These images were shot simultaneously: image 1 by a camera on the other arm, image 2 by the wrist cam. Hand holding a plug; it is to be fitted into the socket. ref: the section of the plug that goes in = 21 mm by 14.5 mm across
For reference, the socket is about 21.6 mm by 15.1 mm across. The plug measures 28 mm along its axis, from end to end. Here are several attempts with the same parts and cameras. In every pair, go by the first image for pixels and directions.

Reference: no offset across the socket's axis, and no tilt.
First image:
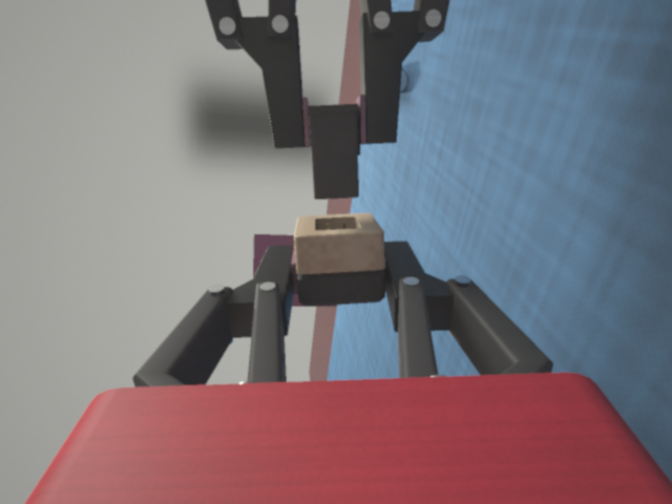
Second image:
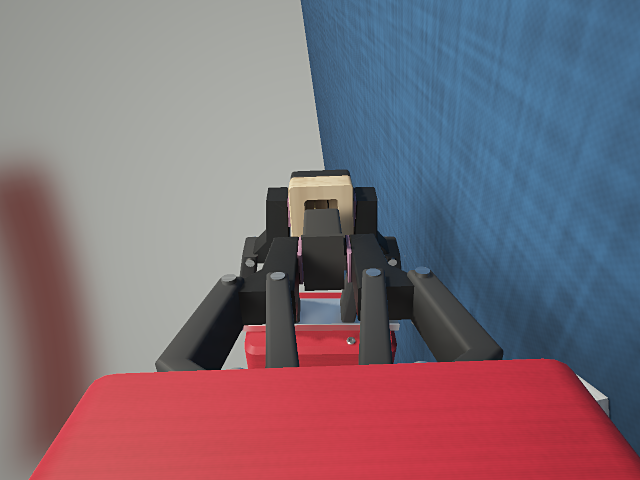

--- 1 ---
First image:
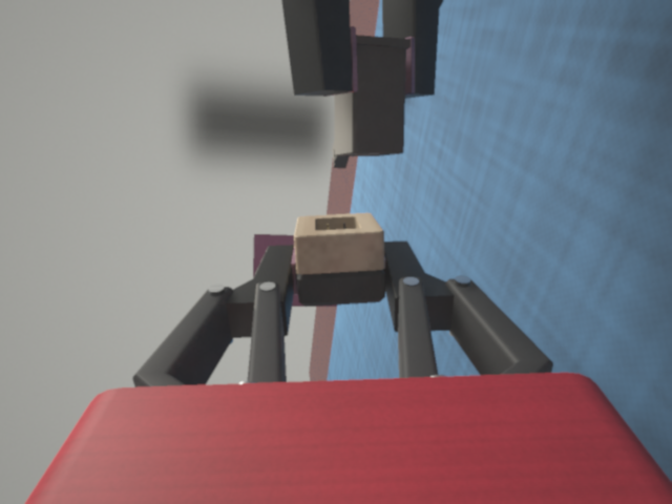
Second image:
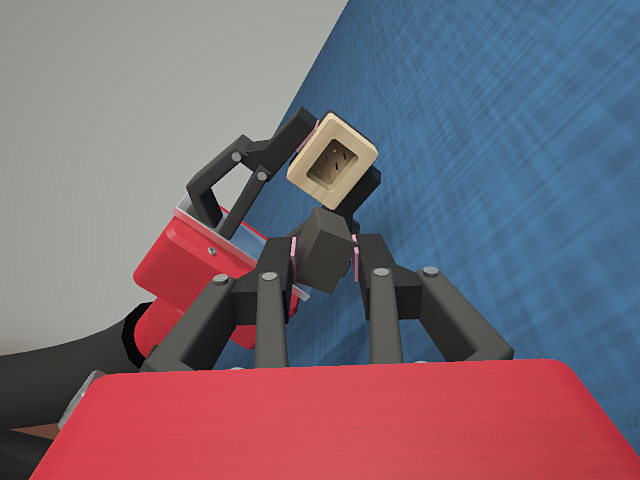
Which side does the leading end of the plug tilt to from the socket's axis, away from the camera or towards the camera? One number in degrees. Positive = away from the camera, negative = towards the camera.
-5

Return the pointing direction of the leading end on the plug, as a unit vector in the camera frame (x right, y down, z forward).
[0.00, 0.98, 0.18]

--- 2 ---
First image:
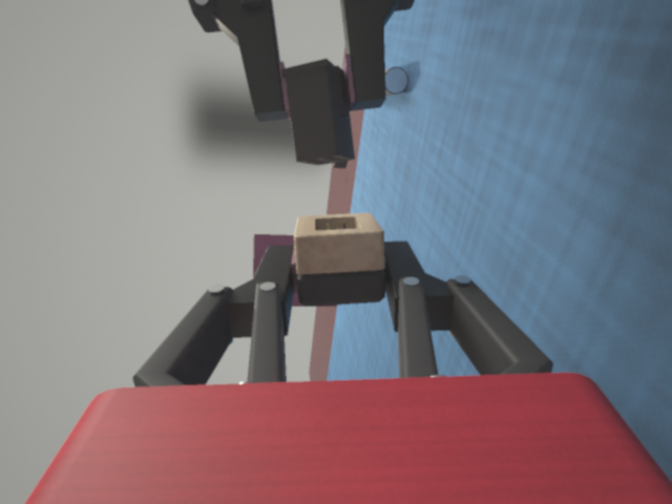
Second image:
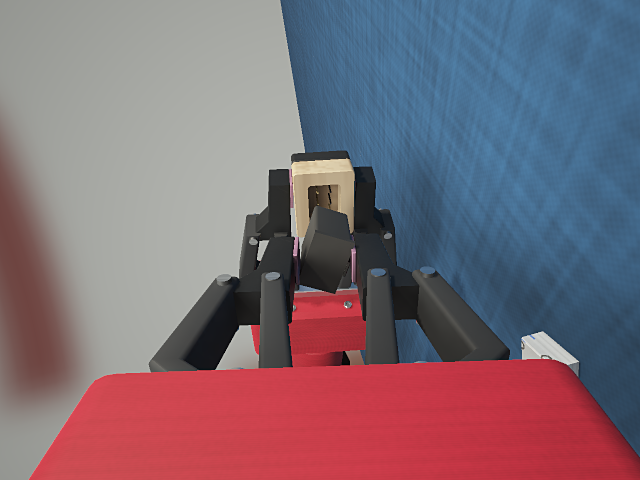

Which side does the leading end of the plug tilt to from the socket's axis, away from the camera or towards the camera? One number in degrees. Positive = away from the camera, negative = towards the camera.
-9

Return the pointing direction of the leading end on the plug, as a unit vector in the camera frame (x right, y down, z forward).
[0.12, 0.99, 0.10]

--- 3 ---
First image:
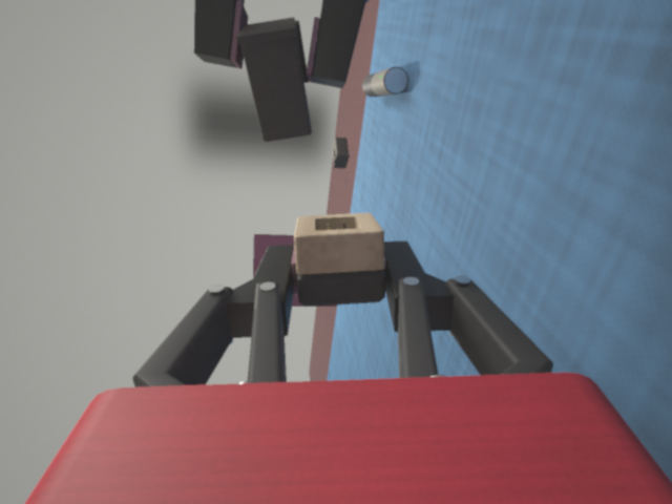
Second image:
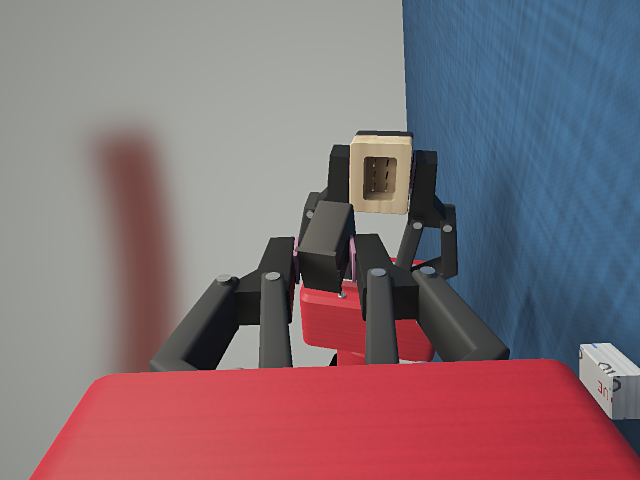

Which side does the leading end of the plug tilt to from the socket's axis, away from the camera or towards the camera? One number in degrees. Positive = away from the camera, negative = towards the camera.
20

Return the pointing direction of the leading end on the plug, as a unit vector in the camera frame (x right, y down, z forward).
[0.13, 0.81, 0.57]
